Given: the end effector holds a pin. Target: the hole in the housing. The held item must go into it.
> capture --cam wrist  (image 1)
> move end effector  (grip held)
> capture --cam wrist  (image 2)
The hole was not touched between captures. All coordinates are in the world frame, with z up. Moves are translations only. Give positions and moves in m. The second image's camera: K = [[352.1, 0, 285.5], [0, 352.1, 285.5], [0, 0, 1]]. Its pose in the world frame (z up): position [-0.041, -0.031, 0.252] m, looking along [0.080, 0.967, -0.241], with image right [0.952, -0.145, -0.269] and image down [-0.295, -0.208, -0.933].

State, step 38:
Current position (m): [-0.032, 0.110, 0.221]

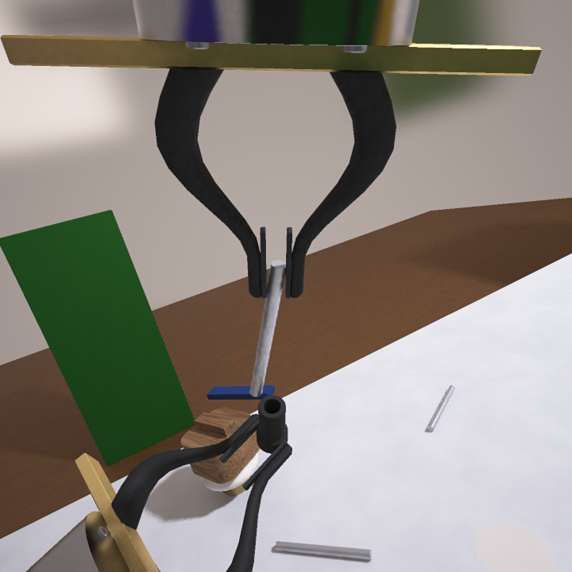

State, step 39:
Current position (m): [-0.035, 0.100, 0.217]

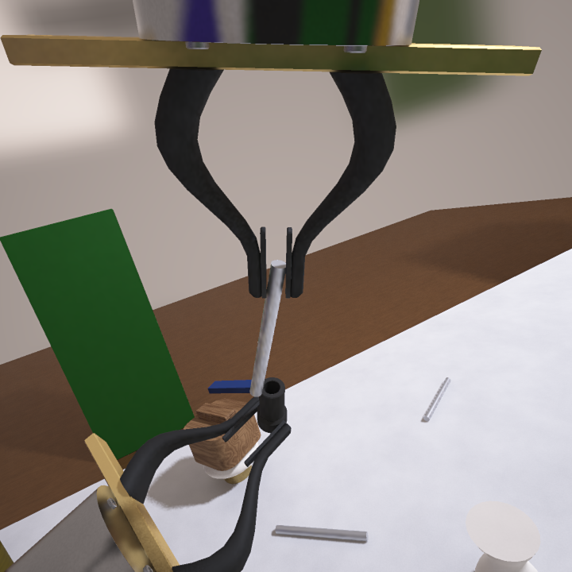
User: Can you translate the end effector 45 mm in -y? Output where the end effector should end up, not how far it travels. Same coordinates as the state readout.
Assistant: [-0.035, 0.055, 0.217]

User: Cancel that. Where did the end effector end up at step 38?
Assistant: [-0.032, 0.110, 0.221]

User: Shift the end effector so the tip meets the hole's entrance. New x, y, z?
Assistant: [-0.027, 0.106, 0.213]
